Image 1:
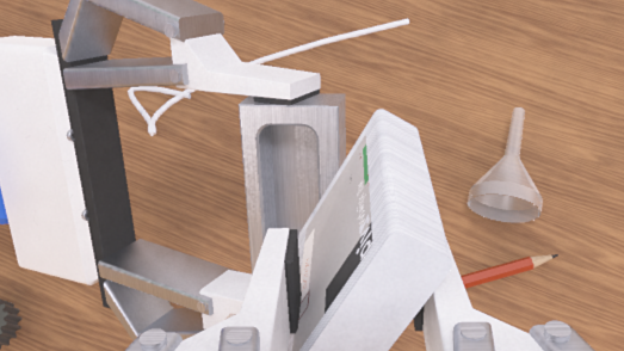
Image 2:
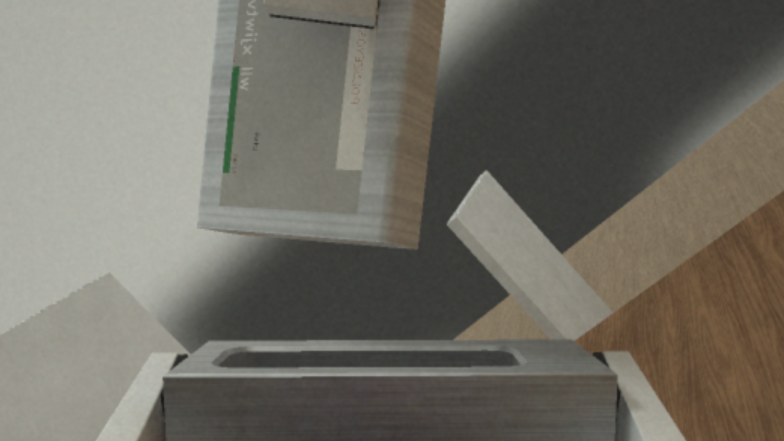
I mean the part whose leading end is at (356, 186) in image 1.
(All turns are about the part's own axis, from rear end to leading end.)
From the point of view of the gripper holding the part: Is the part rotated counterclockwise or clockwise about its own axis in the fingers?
Clockwise
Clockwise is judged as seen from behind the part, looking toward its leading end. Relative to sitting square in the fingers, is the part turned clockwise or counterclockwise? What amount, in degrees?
Clockwise, 31 deg
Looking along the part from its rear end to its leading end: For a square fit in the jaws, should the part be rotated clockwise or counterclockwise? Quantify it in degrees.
Counterclockwise, 31 deg
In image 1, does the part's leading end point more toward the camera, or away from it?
Away
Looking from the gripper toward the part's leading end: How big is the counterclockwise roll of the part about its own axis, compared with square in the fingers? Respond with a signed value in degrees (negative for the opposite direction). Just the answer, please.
-31
